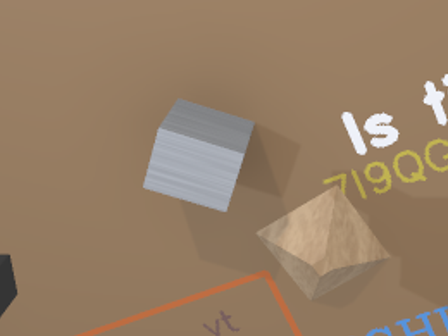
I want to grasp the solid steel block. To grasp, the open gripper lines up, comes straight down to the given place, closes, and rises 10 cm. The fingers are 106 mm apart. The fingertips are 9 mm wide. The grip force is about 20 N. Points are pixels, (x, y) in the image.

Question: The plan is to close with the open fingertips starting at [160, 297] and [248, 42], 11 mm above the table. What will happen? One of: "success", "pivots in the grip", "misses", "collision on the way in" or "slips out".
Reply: success
